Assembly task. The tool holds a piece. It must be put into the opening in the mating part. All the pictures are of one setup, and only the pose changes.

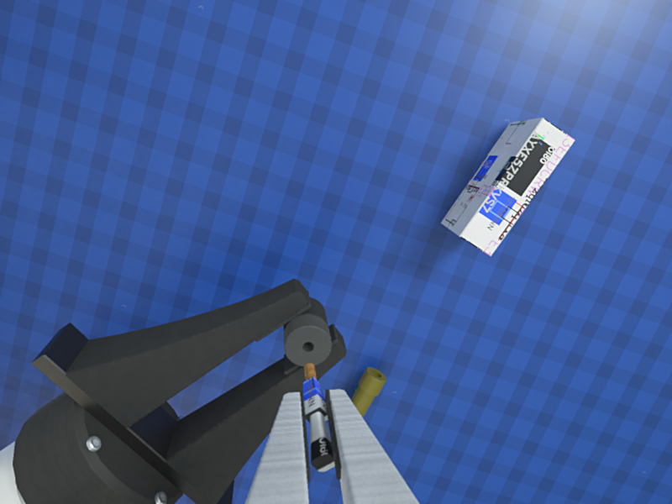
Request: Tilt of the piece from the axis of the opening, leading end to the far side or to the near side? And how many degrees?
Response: 9 degrees to the near side

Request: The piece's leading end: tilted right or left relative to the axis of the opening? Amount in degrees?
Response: 2 degrees left

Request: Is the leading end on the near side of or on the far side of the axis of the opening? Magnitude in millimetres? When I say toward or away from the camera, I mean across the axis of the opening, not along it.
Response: 3 mm to the far side
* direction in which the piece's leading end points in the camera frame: [-0.16, -0.49, 0.85]
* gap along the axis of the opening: 8 mm

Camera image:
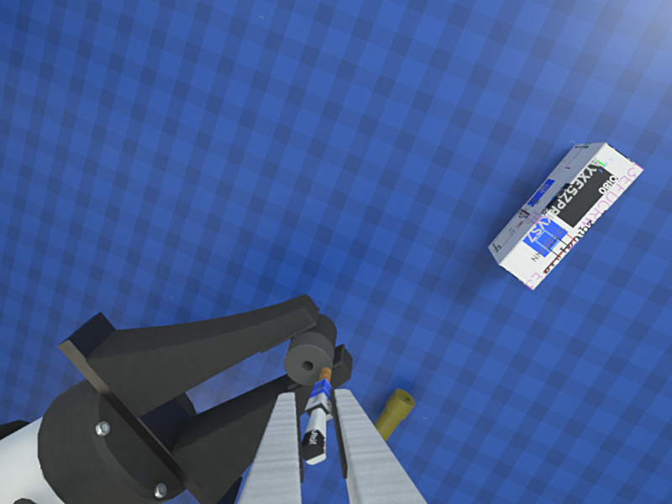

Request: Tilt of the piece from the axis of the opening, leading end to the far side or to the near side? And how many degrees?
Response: 0 degrees

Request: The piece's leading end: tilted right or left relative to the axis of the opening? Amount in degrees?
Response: 0 degrees
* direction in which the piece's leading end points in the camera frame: [0.08, -0.36, 0.93]
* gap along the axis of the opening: 2 mm

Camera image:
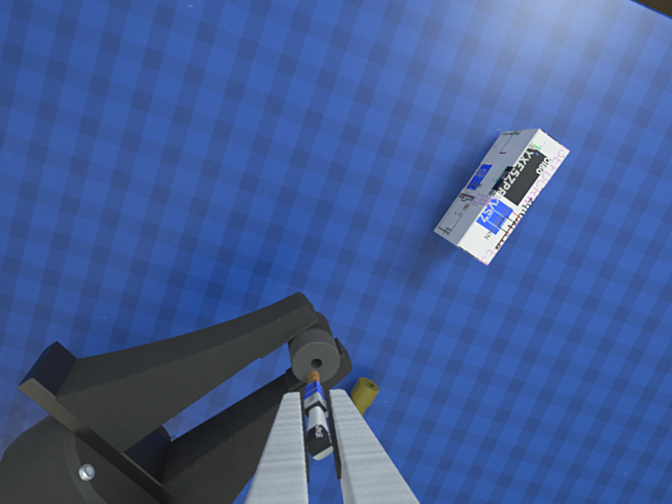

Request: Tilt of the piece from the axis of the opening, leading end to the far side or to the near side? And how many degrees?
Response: 6 degrees to the far side

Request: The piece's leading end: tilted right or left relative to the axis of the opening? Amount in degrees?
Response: 4 degrees right

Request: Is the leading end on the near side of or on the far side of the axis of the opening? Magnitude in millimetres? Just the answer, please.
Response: 4 mm to the far side
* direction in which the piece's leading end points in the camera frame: [-0.09, -0.27, 0.96]
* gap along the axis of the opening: 0 mm

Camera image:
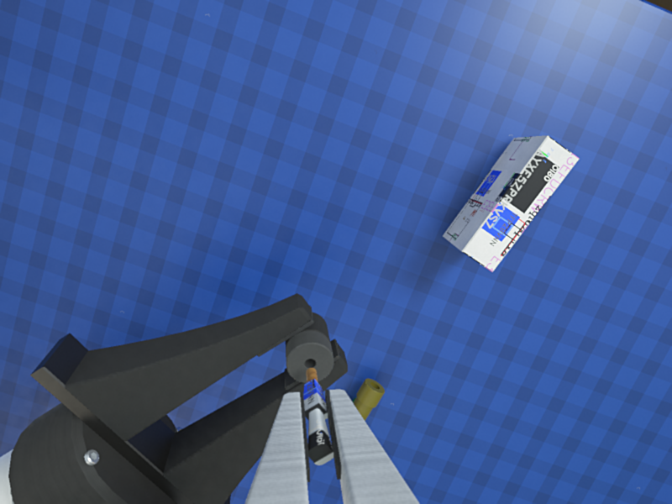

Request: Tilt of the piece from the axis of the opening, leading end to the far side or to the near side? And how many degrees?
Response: 0 degrees

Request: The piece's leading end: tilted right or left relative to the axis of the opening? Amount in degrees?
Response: 0 degrees

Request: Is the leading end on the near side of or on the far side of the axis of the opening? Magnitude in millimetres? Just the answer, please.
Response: 0 mm
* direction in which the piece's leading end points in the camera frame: [-0.12, -0.36, 0.93]
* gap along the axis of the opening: 5 mm

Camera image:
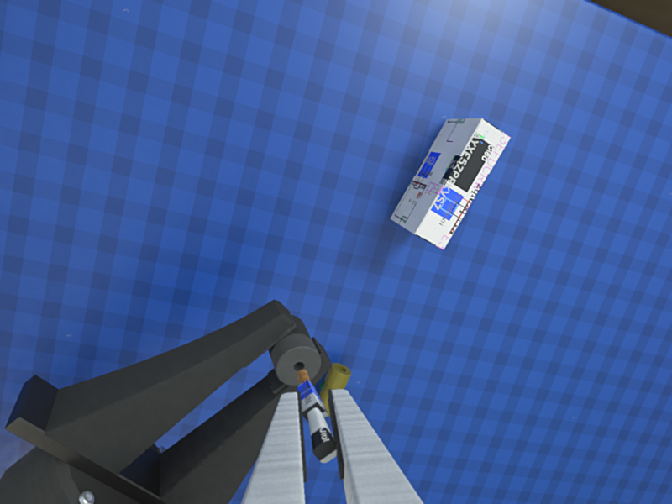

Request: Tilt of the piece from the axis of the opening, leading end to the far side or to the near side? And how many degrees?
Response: 5 degrees to the far side

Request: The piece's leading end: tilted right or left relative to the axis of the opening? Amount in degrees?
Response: 3 degrees right

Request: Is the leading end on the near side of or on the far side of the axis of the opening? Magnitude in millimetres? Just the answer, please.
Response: 4 mm to the near side
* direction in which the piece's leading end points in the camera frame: [-0.24, -0.32, 0.91]
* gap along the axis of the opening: 8 mm

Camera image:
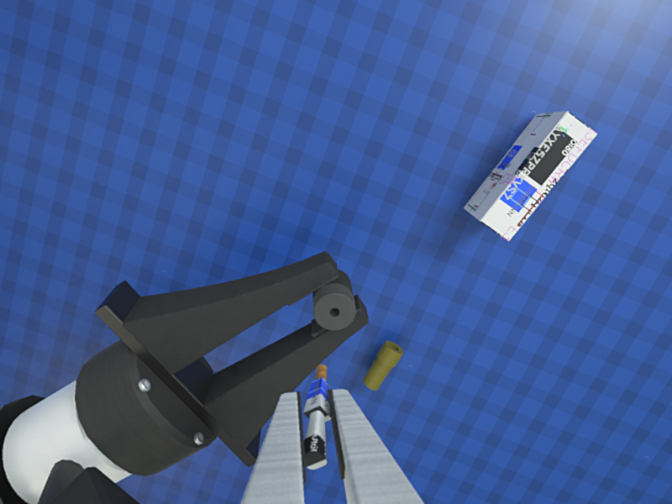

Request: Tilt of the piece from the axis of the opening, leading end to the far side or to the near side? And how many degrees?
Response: 3 degrees to the near side

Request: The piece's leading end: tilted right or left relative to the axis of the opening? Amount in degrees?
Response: 5 degrees right

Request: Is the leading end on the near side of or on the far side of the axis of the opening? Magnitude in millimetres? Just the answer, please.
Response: 5 mm to the far side
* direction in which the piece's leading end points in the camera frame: [0.03, -0.45, 0.89]
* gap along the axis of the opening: 28 mm
